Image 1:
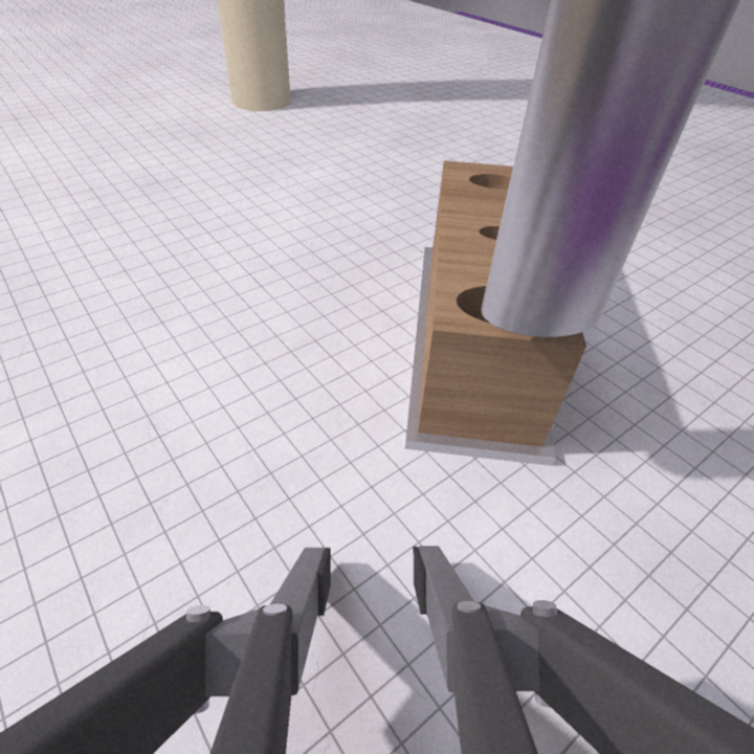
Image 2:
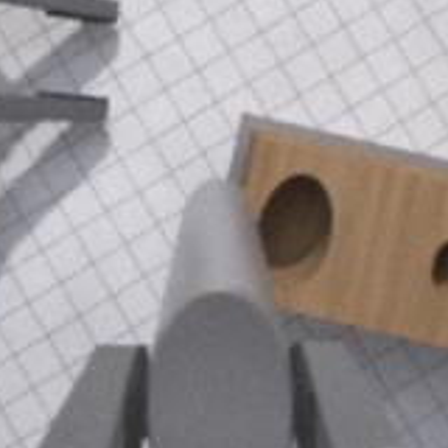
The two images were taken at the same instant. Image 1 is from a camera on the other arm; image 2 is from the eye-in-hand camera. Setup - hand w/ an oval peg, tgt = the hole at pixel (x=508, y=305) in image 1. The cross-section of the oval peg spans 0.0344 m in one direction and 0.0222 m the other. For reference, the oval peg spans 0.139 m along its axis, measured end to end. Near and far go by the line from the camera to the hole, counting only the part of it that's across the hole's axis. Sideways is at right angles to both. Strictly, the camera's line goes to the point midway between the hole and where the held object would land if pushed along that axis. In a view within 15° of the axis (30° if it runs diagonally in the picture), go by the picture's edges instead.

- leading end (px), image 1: [540, 313]
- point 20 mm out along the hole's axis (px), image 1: [522, 253]
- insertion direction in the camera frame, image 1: [-0.04, 0.70, 0.71]
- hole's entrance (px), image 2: [294, 231]
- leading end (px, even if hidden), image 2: [218, 238]
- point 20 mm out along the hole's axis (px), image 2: [300, 243]
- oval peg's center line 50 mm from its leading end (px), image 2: [218, 276]
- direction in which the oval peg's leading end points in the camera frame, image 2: [-0.01, 0.05, 1.00]
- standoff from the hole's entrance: 14.6 mm
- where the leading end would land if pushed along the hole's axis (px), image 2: [218, 229]
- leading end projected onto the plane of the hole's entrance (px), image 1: [528, 351]

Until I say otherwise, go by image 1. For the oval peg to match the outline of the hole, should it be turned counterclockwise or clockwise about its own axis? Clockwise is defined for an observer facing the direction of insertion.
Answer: clockwise

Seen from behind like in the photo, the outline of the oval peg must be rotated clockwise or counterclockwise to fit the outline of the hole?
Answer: clockwise

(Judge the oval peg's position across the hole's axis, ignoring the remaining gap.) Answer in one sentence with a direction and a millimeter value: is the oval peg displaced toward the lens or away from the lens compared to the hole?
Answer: It is displaced 20.3 mm toward the lens.

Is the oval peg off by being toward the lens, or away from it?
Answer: Toward the lens, 20.3 mm.

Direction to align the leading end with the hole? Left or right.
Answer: left

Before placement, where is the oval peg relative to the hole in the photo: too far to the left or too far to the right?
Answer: It's too far to the right.
